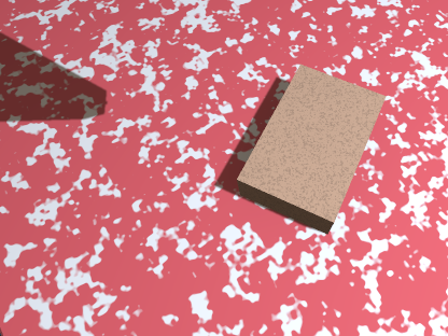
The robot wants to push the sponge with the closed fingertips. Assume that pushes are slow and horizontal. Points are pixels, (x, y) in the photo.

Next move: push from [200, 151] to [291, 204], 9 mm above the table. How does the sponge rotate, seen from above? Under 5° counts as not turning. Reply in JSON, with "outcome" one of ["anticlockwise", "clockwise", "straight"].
{"outcome": "anticlockwise"}
